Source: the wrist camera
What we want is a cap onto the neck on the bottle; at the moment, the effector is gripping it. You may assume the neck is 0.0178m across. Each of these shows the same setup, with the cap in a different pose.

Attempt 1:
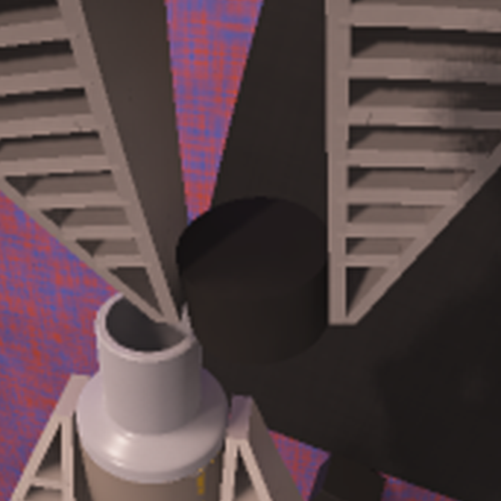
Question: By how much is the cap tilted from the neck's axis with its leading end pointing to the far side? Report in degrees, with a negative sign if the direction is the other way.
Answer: +4

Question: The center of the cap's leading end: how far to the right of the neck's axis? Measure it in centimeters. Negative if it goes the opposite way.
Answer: +1.79

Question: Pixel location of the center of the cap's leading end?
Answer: (260, 310)

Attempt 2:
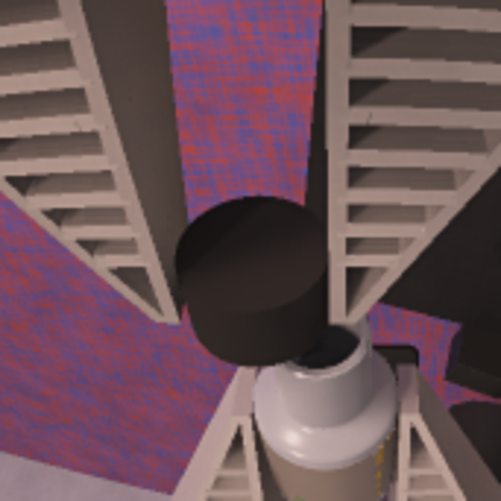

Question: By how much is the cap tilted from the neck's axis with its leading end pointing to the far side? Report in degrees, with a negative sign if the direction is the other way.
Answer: -2

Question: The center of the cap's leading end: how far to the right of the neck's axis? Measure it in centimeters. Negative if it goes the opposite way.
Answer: -0.87

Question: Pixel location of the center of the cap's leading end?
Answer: (261, 308)

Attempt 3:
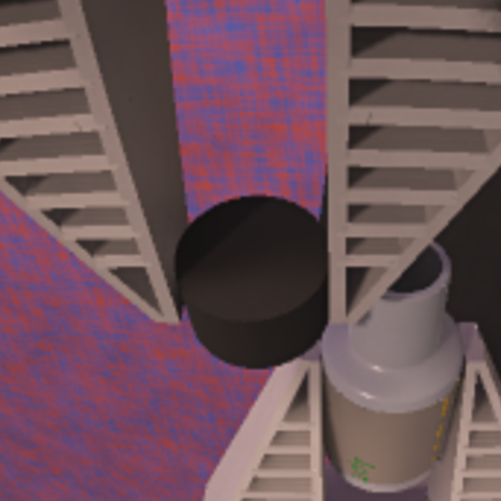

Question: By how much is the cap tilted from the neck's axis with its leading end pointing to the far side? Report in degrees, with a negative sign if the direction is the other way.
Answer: +9

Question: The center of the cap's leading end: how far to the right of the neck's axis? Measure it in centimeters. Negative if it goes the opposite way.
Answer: -2.36

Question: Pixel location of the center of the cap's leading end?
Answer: (260, 307)

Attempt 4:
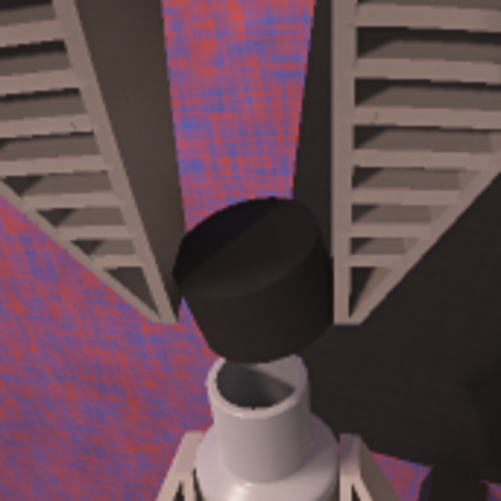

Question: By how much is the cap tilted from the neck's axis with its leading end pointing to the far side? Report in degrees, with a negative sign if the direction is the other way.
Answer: +1

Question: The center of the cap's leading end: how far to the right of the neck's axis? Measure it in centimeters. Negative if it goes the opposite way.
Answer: +0.33

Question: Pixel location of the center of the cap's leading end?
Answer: (270, 311)

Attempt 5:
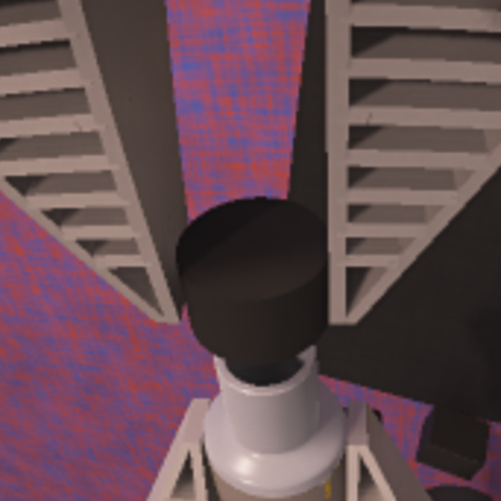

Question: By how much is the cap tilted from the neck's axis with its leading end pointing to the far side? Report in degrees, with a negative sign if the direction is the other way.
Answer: 0

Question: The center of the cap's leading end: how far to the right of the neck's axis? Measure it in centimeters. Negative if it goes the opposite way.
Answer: 0.00

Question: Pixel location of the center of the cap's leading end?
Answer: (260, 310)

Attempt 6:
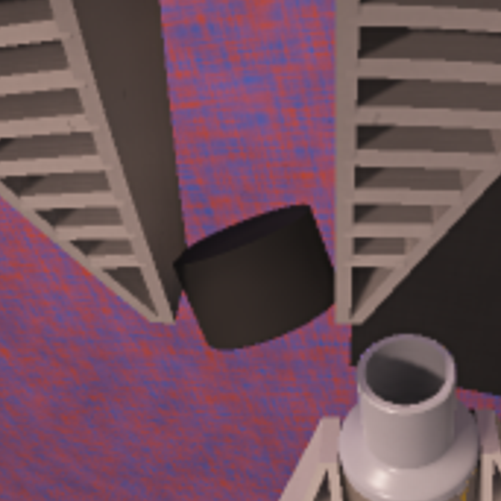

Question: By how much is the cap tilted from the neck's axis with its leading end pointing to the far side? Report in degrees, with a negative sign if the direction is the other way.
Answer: -28

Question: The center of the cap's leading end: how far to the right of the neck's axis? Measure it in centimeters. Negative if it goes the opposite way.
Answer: -2.03

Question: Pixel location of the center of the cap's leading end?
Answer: (273, 315)

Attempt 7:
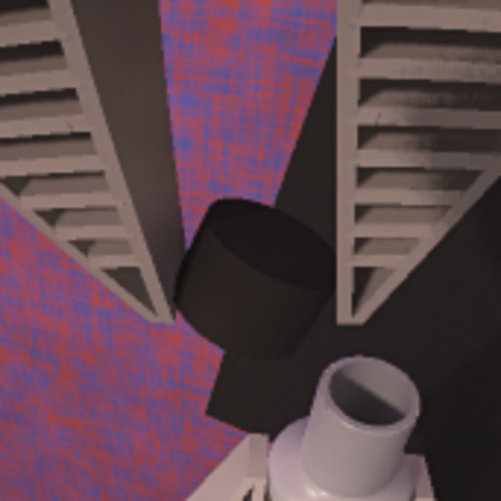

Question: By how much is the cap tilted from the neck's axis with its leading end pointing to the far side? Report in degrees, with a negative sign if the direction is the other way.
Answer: -11

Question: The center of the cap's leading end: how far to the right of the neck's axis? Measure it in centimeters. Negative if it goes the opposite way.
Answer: -2.45

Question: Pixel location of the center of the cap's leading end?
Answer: (237, 312)

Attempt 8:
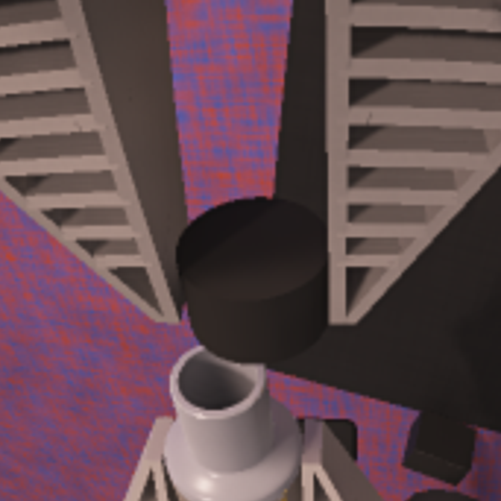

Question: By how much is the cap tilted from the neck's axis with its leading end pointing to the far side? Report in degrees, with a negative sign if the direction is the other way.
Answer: 0

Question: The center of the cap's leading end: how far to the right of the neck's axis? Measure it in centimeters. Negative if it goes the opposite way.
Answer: +0.90

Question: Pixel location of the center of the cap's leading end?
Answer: (260, 310)
